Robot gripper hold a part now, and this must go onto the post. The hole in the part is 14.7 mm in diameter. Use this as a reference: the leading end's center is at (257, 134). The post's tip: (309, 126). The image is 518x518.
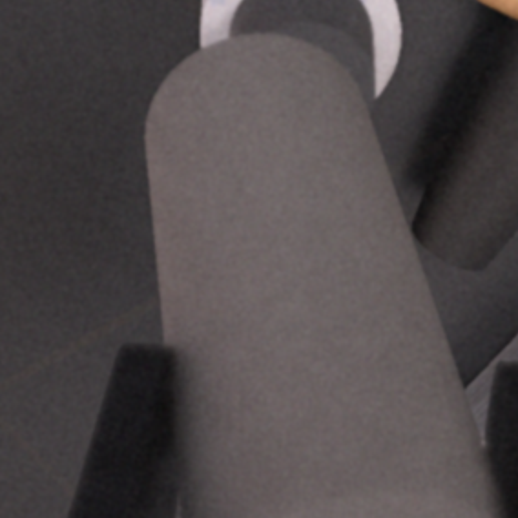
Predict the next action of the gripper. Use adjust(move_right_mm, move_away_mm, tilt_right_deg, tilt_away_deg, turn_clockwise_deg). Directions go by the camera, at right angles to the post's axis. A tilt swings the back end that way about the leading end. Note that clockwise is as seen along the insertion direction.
adjust(4.1, 1.0, -6, -6, 0)
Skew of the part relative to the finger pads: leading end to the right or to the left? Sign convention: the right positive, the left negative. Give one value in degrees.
-11
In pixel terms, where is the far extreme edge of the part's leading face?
(262, 224)
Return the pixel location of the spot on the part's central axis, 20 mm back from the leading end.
(292, 295)
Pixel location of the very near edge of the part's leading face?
(251, 32)
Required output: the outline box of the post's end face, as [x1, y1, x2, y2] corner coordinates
[284, 103, 333, 148]
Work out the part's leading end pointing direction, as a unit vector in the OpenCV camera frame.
[-0.18, -0.67, 0.72]
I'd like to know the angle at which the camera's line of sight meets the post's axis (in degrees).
26
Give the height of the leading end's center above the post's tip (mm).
3
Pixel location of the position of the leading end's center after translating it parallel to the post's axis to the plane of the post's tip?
(257, 117)
